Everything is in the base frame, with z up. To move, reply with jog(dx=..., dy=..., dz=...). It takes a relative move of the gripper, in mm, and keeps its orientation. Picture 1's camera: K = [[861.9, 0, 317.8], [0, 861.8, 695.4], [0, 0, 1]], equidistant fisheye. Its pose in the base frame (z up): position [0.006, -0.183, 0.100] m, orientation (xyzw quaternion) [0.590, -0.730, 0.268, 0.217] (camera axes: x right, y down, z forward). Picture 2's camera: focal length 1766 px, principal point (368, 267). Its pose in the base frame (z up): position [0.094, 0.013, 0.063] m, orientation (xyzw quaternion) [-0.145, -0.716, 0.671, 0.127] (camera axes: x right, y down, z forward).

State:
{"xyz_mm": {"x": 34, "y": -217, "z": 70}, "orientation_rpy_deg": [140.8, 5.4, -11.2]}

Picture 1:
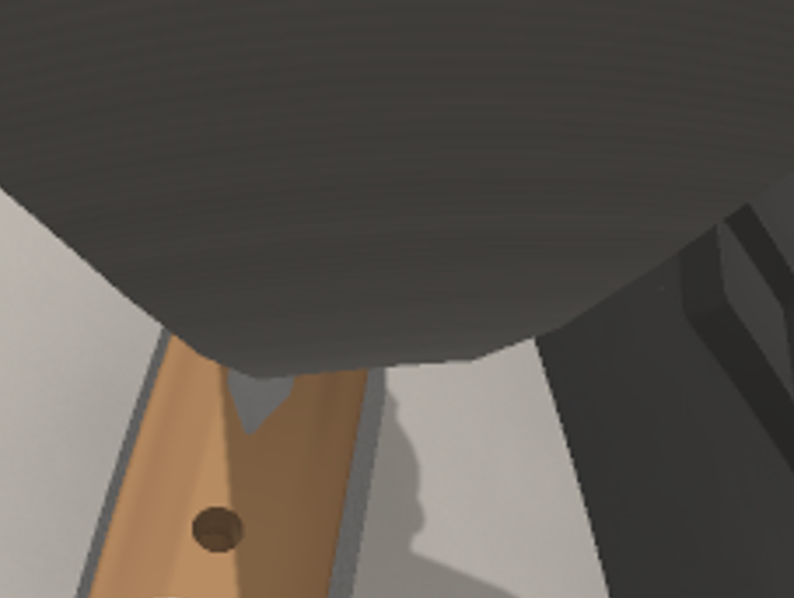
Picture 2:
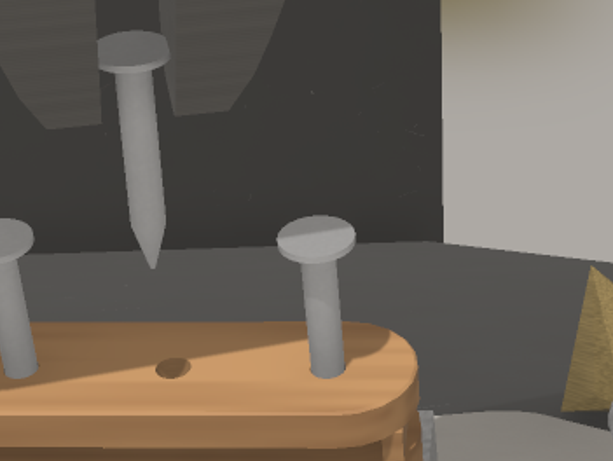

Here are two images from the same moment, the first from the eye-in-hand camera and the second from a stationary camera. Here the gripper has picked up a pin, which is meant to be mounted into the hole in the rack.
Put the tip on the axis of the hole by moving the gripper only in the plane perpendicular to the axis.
jog(dx=0, dy=1, dz=-1)

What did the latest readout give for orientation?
[140.8, 5.4, -11.2]
